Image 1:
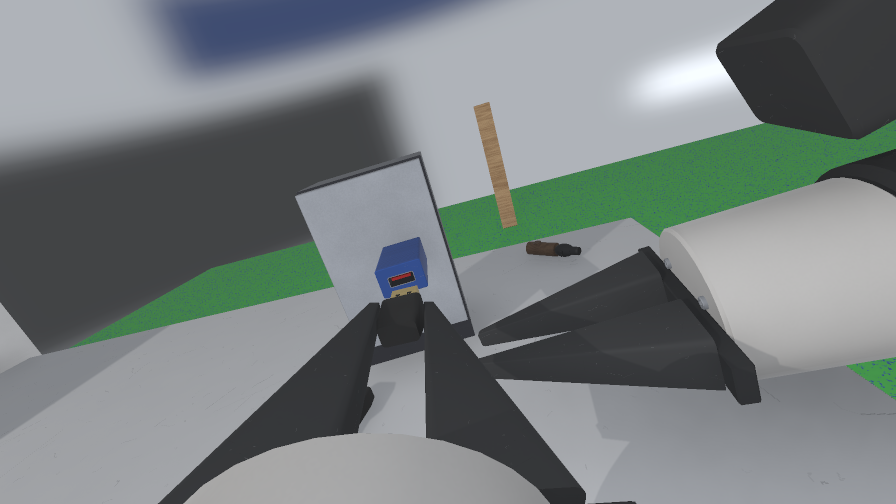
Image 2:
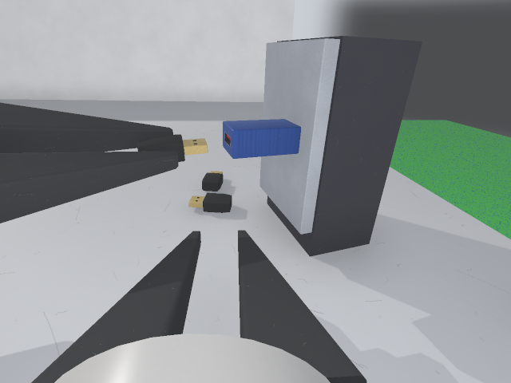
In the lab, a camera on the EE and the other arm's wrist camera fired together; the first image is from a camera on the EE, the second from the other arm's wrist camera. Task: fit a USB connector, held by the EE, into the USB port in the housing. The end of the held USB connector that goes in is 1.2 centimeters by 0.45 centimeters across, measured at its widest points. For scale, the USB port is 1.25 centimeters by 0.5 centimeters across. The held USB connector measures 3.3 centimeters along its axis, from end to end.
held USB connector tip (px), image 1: [405, 292]
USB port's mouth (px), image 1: [401, 279]
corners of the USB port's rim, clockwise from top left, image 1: [387, 278], [412, 271], [415, 280], [391, 287]
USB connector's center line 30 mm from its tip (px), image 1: [399, 329]
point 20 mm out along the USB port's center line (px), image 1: [399, 297]
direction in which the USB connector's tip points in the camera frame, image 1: [-0.03, -0.37, 0.93]
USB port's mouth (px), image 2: [227, 139]
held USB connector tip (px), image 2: [206, 145]
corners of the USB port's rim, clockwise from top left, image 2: [224, 132], [230, 137], [230, 147], [224, 140]
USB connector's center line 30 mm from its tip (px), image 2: [146, 150]
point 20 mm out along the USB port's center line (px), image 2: [190, 141]
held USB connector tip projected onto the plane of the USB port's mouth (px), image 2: [228, 144]
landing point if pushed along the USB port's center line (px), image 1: [406, 281]
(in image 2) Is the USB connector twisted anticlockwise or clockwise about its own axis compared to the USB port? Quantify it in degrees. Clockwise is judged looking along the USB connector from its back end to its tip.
clockwise, 2°
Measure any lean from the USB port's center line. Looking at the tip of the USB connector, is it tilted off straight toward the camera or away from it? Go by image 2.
Toward
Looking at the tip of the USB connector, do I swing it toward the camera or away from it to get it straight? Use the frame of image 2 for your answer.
Away
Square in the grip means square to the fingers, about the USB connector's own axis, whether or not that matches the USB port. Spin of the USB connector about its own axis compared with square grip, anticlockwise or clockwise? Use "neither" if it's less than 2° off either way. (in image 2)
anticlockwise
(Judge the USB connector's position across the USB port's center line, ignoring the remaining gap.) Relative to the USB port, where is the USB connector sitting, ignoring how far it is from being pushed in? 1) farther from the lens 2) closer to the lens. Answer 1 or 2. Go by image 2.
2
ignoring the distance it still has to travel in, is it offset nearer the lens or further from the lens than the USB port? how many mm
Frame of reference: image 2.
nearer the lens, 1.4 mm
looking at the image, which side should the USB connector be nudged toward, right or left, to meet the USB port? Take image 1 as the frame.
left
